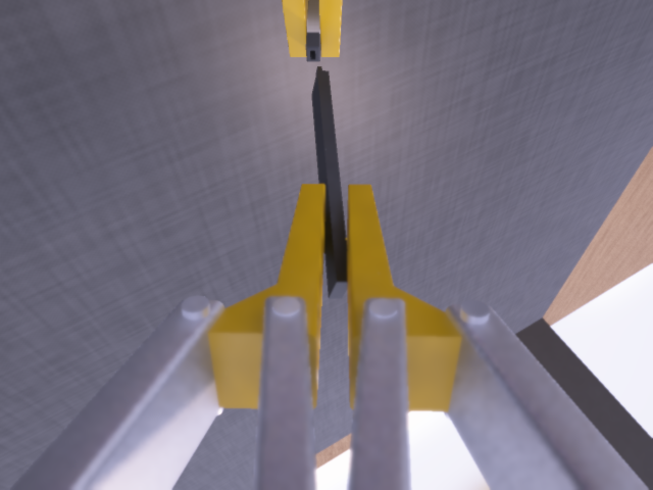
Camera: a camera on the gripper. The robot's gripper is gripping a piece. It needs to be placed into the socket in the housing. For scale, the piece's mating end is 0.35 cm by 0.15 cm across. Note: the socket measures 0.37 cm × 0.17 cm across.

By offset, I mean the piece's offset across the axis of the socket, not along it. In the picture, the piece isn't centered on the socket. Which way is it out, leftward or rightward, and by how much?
Rightward, 2 mm
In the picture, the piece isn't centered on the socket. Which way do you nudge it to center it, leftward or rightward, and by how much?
Leftward, 2 mm
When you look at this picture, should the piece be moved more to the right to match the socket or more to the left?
left
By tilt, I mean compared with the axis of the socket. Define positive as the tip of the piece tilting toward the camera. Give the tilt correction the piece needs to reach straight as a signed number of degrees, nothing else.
3
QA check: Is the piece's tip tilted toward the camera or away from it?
The tip is tilted 3° away from the camera.
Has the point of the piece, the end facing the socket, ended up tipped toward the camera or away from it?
Away from it
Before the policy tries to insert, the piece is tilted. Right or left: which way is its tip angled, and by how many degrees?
Left, 6 degrees
